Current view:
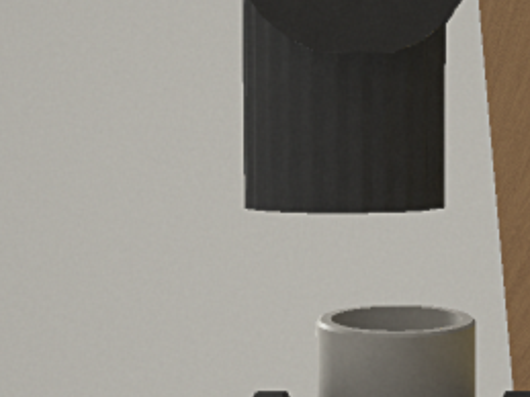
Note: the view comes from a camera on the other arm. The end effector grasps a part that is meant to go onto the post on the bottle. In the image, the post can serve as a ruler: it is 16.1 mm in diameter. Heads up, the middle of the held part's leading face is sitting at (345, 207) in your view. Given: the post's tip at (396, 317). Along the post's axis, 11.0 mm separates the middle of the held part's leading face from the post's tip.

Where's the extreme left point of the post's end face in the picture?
(316, 318)
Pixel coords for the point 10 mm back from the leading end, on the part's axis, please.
(344, 110)
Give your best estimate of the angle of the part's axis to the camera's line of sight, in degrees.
87°
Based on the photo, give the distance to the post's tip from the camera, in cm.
9.8 cm
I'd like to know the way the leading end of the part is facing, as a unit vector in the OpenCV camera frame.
[0.00, 1.00, 0.07]
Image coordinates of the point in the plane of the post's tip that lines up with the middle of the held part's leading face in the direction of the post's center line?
(345, 311)
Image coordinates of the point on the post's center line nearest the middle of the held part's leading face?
(396, 209)
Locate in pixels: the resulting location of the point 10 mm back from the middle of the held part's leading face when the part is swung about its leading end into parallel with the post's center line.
(344, 110)
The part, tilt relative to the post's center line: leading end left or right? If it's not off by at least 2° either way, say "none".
none
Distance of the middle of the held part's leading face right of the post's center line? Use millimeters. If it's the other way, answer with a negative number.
-5.2
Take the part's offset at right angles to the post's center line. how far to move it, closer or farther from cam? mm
closer, 3.8 mm
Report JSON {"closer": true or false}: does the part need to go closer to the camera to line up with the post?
{"closer": true}
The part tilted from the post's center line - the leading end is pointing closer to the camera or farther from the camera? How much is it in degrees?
Closer, 1°
